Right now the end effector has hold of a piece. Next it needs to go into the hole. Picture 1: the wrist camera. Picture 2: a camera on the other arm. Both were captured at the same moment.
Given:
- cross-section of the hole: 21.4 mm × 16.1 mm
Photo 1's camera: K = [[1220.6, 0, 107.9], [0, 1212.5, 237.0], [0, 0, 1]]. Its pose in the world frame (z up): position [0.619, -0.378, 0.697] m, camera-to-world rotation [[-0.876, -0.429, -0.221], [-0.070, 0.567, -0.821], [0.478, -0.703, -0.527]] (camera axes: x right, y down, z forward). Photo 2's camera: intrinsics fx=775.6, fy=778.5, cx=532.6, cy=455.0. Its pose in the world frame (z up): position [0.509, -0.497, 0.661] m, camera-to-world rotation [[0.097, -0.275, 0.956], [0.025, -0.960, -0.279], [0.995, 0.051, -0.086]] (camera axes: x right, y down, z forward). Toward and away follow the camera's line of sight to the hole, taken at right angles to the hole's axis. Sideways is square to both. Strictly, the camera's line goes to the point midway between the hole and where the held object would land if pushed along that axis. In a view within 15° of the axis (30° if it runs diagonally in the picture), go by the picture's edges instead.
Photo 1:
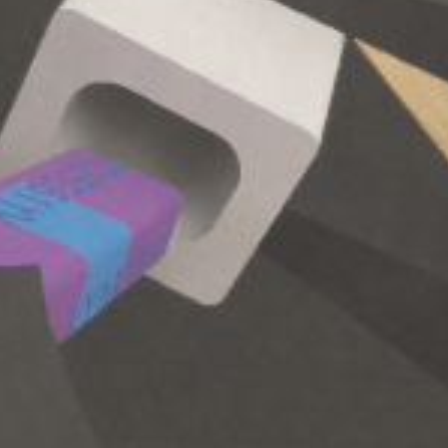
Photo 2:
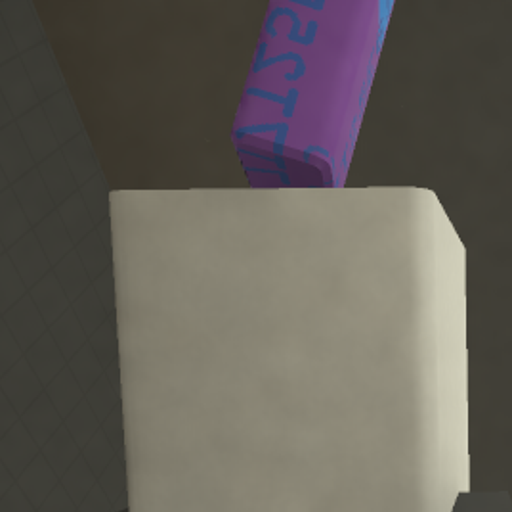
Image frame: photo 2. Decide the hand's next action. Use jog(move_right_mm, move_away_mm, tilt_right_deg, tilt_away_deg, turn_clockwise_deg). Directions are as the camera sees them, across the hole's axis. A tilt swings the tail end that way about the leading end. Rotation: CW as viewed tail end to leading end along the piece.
jog(3.1, -1.5, -17, -8, 10)
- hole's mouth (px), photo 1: [141, 165]
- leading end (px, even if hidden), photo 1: [115, 204]
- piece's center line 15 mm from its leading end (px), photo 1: [68, 233]
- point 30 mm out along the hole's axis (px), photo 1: [69, 313]
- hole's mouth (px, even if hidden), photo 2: [319, 226]
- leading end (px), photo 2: [286, 183]
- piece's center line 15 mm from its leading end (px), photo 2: [324, 49]
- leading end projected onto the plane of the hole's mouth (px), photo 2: [287, 228]
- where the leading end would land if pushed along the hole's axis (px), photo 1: [125, 185]
